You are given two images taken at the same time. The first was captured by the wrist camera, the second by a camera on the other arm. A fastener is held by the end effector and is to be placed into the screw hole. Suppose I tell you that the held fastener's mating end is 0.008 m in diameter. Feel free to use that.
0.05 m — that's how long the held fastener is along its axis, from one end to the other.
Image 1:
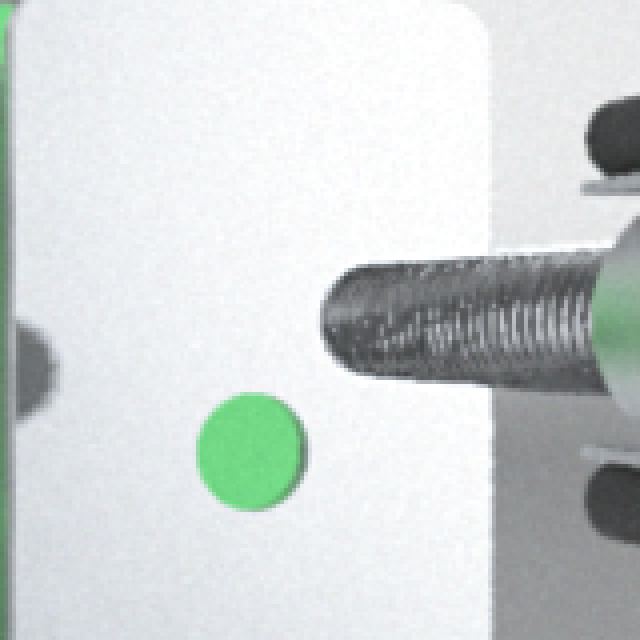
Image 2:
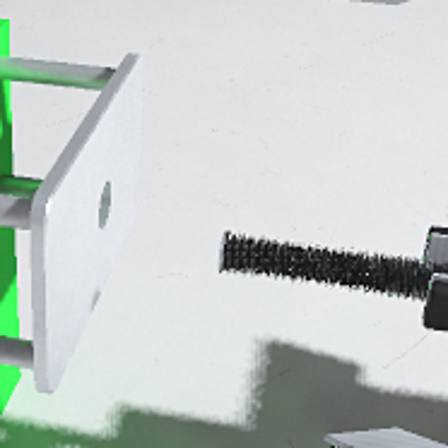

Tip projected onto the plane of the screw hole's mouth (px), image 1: [257, 320]
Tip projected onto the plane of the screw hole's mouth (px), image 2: [90, 231]
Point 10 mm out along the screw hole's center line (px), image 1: [297, 460]
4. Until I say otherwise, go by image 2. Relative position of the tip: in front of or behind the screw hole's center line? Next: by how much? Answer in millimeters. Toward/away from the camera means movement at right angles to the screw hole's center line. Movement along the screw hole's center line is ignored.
In front, 8.8 mm
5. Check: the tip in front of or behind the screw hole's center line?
In front
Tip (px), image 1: [370, 320]
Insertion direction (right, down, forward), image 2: [-0.97, -0.14, 0.20]
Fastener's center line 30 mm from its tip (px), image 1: [583, 320]
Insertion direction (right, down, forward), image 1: [-0.26, 0.00, 0.97]
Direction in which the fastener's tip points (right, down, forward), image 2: [-0.97, -0.14, 0.20]
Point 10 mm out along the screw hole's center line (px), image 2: [157, 213]
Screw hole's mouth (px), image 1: [253, 452]
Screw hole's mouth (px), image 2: [105, 205]
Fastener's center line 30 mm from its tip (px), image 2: [391, 275]
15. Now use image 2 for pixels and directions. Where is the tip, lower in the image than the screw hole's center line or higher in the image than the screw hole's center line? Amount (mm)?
Lower, 5.1 mm
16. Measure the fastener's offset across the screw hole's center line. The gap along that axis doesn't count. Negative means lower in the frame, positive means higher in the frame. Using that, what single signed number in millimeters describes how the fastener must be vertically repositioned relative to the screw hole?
+5.1 mm
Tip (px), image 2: [221, 250]
